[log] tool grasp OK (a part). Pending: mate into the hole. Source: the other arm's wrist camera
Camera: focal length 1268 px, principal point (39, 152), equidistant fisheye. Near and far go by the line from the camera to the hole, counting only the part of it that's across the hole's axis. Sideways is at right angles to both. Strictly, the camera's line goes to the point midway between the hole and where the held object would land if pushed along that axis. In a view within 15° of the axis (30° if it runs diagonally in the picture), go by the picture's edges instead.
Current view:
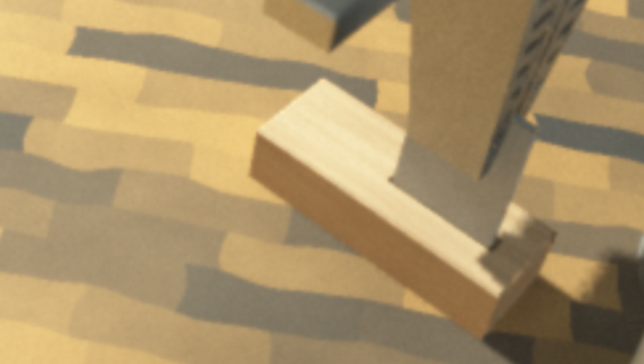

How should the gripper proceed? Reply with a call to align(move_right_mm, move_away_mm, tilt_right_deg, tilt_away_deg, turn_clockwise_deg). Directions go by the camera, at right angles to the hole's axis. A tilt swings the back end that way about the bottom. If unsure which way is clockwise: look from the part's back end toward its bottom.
align(0.3, 1.0, 0, 0, 0)
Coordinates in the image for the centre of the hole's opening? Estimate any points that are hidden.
(444, 210)
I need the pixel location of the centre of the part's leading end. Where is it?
(442, 212)
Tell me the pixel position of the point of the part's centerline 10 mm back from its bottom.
(454, 178)
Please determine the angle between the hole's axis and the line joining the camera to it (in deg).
44
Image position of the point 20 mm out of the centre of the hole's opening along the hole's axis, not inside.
(469, 139)
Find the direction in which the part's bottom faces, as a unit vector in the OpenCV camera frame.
[0.00, 0.69, 0.73]
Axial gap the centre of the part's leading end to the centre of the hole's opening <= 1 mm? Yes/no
Yes
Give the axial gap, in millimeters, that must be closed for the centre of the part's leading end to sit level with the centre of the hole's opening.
0.2 mm
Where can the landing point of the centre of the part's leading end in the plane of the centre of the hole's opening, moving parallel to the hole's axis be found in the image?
(442, 213)
